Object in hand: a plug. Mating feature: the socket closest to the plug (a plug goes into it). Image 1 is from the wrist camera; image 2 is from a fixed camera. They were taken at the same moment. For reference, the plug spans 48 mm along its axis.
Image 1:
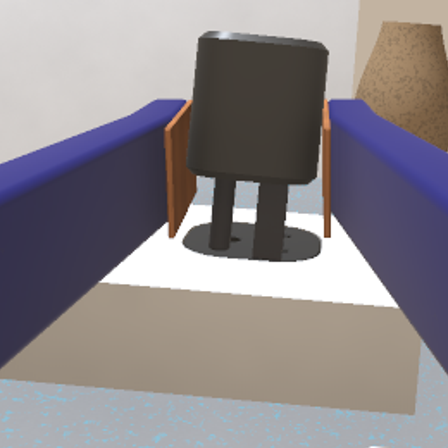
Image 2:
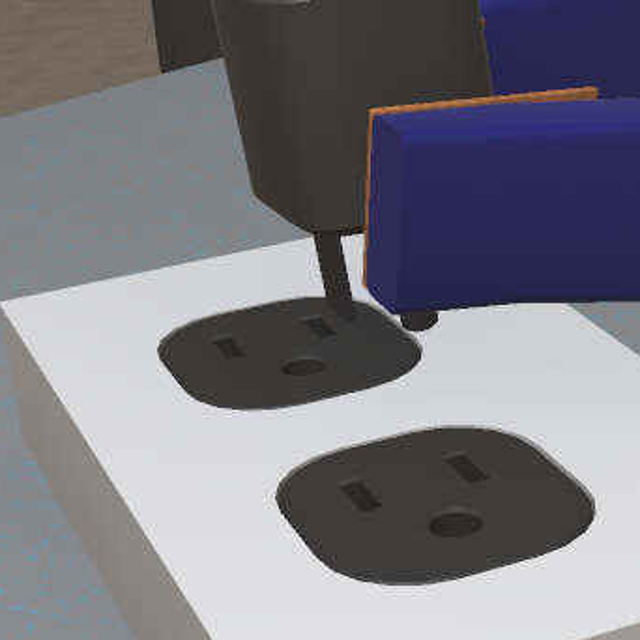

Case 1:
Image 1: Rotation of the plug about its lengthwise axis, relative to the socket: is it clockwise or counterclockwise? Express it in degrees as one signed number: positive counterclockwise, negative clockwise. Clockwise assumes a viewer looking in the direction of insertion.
+2
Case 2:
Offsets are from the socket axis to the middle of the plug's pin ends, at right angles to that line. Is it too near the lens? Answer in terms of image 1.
Yes
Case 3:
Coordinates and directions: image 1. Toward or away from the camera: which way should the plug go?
Away from the camera
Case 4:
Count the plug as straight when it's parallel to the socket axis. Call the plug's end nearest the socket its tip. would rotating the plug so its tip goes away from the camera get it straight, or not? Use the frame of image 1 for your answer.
yes
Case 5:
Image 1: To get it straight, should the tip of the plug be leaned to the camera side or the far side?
Lean it 6° to the far side.
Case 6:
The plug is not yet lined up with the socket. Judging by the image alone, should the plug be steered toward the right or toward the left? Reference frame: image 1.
Toward the right
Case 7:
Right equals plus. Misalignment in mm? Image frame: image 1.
-1.8 mm
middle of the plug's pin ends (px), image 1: (245, 251)
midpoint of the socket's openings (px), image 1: (253, 240)
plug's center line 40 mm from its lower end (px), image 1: (262, 73)
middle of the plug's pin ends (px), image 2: (401, 311)
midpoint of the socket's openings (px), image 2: (288, 349)
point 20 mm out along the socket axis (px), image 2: (272, 200)
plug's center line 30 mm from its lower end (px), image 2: (360, 90)
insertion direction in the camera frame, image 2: [0.06, 0.89, 0.45]
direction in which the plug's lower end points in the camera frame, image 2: [0.16, 0.87, 0.47]
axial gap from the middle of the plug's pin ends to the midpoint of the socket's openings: 1.9 mm
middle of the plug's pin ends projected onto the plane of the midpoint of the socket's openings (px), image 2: (402, 324)
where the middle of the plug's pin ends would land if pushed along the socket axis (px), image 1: (244, 259)
